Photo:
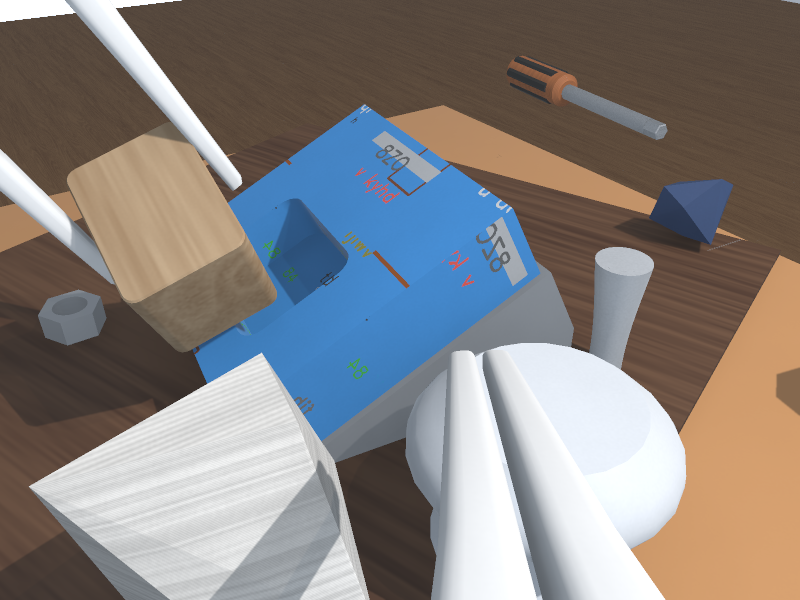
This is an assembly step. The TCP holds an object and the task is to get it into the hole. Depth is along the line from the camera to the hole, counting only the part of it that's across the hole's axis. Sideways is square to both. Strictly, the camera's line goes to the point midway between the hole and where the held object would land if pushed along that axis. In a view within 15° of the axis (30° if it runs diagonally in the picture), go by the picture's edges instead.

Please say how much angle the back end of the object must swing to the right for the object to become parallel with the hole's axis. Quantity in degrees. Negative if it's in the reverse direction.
-4
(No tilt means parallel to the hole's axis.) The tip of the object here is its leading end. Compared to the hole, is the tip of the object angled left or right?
Left.
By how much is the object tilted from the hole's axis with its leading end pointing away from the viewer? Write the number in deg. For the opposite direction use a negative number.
28
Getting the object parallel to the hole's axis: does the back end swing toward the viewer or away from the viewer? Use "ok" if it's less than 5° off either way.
Away
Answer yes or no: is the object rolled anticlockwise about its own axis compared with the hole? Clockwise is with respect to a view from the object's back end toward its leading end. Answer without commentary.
No
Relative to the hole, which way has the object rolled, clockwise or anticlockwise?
Clockwise
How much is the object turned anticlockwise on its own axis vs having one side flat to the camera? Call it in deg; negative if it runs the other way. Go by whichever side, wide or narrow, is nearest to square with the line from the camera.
-6
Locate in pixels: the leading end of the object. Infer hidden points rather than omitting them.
(198, 269)
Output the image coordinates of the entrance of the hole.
(272, 261)
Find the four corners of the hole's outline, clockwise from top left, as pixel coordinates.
(200, 261), (295, 193), (355, 260), (244, 343)
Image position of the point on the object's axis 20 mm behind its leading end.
(176, 238)
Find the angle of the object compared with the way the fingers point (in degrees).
46
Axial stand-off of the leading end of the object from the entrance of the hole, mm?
12.3 mm
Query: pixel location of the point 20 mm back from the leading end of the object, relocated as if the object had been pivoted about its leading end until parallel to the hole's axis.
(158, 223)
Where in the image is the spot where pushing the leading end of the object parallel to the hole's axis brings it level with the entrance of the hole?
(221, 294)
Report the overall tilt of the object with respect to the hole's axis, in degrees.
28
